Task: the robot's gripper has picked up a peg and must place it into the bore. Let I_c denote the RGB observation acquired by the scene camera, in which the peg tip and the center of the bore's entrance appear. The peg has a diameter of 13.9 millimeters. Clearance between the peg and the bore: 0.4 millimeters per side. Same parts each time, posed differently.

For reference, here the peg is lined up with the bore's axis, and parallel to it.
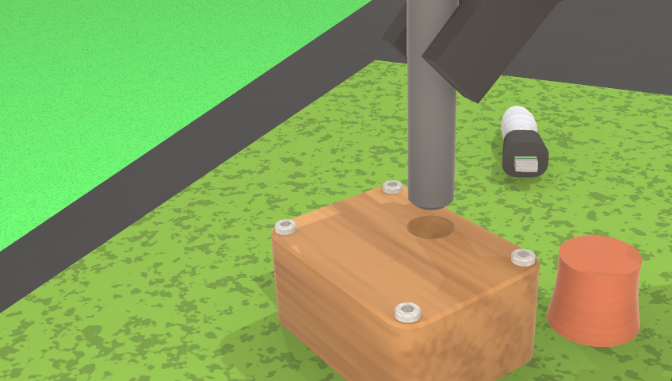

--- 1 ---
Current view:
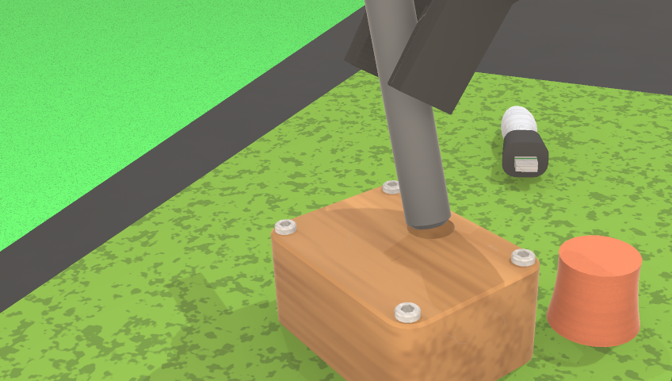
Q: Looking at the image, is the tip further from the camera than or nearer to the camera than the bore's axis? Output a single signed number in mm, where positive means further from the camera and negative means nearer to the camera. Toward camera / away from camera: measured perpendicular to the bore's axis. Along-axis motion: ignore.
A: -2.2
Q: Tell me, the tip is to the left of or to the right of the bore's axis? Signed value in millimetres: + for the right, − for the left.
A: -0.4
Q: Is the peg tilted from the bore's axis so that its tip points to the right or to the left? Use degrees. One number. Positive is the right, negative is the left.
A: +10
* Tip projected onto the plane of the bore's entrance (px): (429, 230)
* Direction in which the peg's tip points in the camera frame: [0.20, 0.96, 0.21]

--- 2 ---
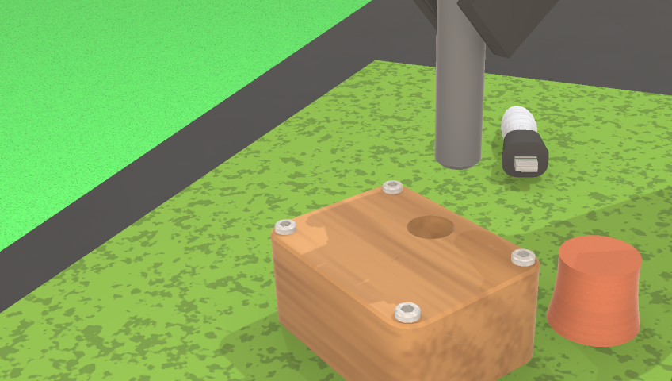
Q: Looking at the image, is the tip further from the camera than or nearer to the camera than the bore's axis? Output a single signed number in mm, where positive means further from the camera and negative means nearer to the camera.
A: +5.9
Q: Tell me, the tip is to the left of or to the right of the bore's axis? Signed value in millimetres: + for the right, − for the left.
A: +7.8
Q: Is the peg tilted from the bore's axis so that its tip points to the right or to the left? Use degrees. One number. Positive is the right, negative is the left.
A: 0
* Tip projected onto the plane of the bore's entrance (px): (456, 218)
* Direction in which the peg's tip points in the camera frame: [0.04, 0.91, 0.41]

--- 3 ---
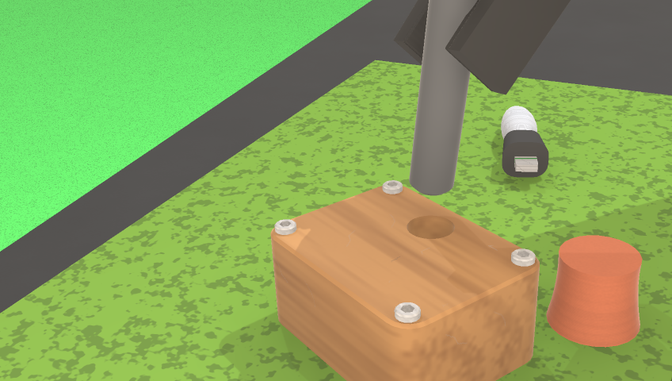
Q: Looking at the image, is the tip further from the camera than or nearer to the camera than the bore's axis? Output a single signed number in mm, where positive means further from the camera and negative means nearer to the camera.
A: +9.0
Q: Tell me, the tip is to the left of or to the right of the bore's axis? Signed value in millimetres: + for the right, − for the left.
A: -0.1
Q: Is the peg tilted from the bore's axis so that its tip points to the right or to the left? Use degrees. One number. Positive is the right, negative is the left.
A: -6
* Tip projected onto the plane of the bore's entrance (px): (430, 213)
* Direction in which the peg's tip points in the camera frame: [-0.04, 0.82, 0.57]
